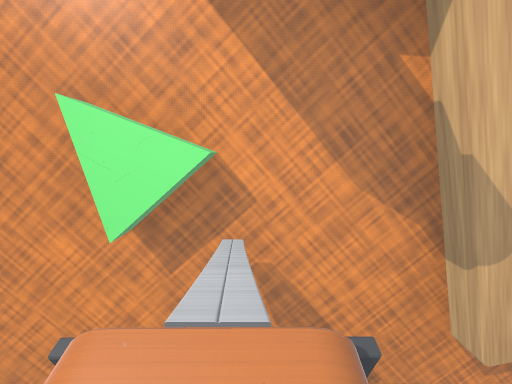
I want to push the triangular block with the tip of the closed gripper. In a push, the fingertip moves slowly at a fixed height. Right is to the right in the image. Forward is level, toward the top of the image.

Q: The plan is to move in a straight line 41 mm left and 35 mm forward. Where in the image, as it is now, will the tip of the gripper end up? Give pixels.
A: (151, 179)

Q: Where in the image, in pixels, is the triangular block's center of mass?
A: (136, 164)

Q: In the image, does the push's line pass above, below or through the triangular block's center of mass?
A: Through it

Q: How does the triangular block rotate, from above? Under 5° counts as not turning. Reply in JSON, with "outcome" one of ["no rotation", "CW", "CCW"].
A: {"outcome": "no rotation"}
